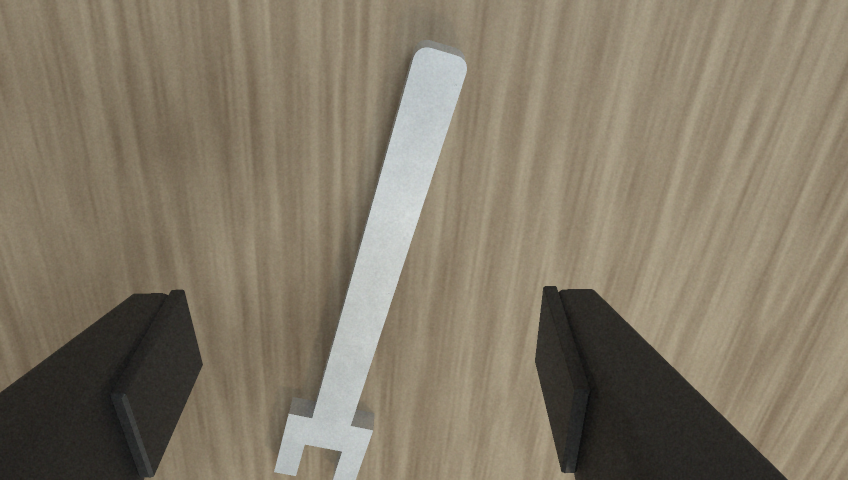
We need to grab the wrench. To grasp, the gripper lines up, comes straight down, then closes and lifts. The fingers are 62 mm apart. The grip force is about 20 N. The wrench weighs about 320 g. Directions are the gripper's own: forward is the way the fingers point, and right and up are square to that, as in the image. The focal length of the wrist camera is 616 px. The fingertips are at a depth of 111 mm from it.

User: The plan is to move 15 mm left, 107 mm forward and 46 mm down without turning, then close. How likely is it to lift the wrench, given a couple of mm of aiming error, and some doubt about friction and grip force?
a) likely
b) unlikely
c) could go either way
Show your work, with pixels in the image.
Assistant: Open fingertips: (269, 243) and (437, 241)
Their height above the table: 7 mm
Way in: clear.
The fingers overlap it by 3 mm from their tips.
Width at the pads: 20 mm
Once gripped, the pads press on it head-on.
Weight: about 320 g
Center of mass: (360, 321), 40 mm horizontally from the middle of where it's gripped
The pads can hold that.
Answer: a
